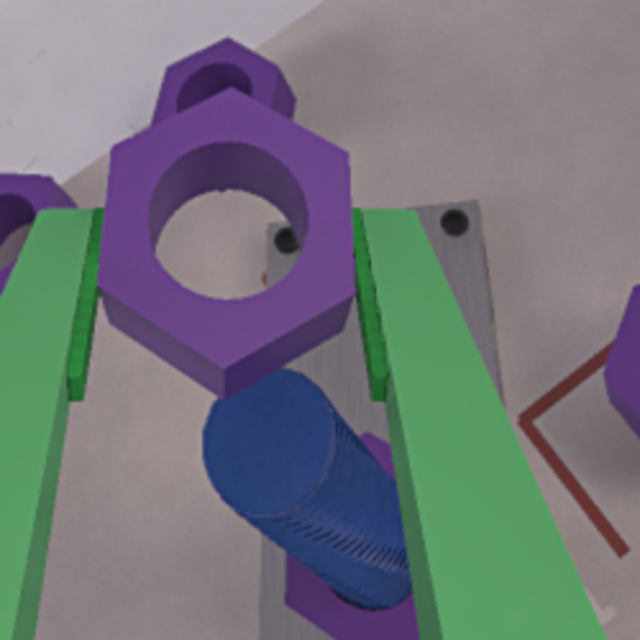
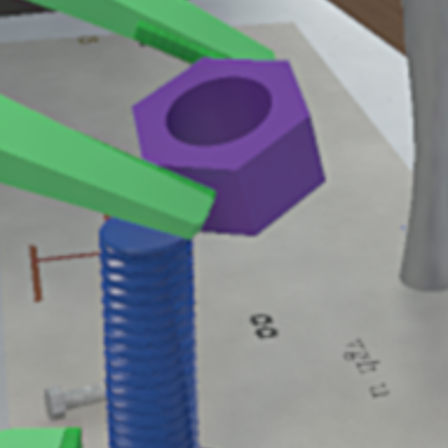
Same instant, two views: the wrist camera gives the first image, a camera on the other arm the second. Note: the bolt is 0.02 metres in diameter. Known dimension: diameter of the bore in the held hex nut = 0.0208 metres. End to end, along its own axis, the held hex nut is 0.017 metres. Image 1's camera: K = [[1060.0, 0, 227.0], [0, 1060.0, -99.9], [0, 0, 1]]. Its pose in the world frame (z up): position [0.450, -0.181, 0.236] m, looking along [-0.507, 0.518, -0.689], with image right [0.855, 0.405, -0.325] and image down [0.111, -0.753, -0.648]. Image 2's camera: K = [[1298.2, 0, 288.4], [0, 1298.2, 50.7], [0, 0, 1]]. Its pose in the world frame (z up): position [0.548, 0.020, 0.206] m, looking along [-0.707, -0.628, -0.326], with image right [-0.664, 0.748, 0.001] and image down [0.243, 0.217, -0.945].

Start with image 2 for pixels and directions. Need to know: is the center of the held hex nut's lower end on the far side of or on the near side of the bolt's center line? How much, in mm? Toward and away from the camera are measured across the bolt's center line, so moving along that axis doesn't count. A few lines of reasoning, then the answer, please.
Image 2: leading end at (237,177), bolt at (145,227)
Image 1: leading end at (228,260), bolt at (265,436)
Let g be the gap along the axis, d the offset away from image 2's camera, and s the offset to the right in image 2
s ≈ 18.6 mm
In image 2 it looks 9.0 mm out along the axis: 0.89 g + 0.45 d - 0.02 s = 9.0
In image 1 it looks -13.2 mm across the axis (down is positive): 0.91 d - 0.4 s = -13.2
Solving: g = 13.7 mm, d = -6.3 mm
Answer: Near side, 6.3 mm
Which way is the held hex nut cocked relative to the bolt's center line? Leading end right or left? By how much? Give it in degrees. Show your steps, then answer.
Leading end at (237,177)
10 mm back along its center line: (226,138)
If it were straight, that would be at (237,130)
The difference has a component of 11.1 px left
At about 5.18 px/mm, that's 11.1 / 5.18 = 2.1 mm
Its back end leans asin(2.1 / 10) = 12° that way, so its leading end points right
Answer: Right, 12 deg
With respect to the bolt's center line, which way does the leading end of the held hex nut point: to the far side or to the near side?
Far side
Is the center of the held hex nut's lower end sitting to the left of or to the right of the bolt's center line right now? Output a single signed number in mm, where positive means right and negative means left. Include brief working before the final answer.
Leading end at (237,177), bolt at (145,227)
Gap along the axis ≈ 13.5 mm
Pushed straight on, it lands at (238,238)
Its miss has a component of 92.7 px right
Scale that way ≈ 4.97 px/mm
Offset = 92.7 / 4.97 = 18.7 mm
Answer: 18.7
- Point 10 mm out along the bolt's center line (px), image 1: (243,414)
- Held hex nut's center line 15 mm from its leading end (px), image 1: (228,222)
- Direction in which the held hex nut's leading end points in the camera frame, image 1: [0.00, 0.60, 0.80]
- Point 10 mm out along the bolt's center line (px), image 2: (144,183)
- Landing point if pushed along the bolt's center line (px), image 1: (257,297)
